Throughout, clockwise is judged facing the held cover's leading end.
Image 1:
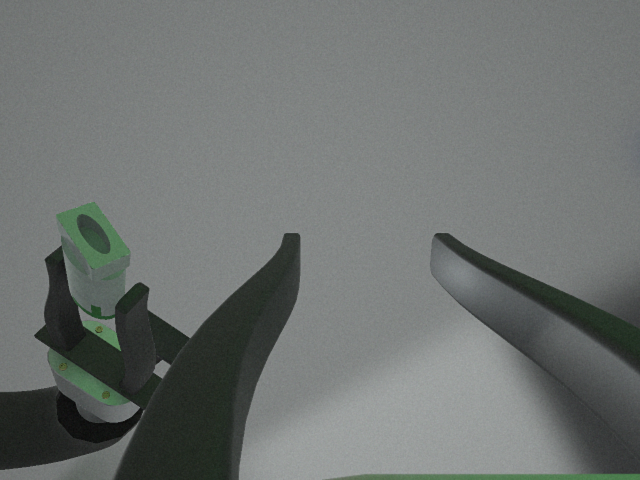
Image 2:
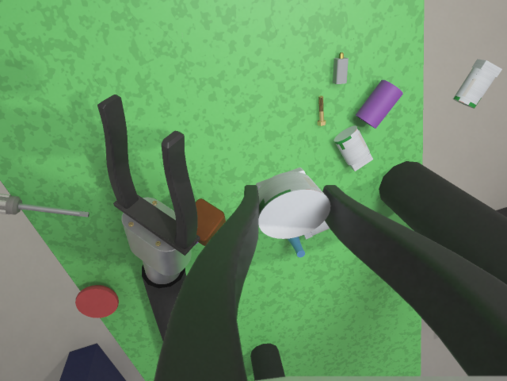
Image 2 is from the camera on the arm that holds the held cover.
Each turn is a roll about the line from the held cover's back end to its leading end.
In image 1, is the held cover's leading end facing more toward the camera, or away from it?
Toward
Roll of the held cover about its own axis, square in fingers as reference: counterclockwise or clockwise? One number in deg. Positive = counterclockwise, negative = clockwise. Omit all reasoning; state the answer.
-20
